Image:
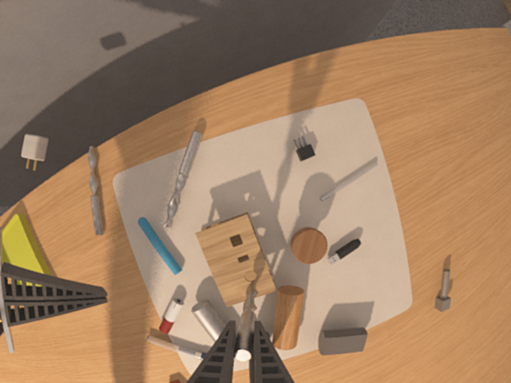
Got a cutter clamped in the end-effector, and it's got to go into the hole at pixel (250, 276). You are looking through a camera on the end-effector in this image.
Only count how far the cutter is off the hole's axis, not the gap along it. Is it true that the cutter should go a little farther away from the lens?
No

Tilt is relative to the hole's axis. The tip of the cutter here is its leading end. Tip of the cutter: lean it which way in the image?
Left

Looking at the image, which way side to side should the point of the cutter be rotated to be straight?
Left

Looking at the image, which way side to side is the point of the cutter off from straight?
Right

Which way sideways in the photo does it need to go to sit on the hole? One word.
left

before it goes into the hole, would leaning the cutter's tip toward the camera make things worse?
yes

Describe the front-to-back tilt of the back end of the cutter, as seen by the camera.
Leaning away from the camera

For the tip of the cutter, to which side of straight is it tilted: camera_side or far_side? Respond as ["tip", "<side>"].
["tip", "camera_side"]
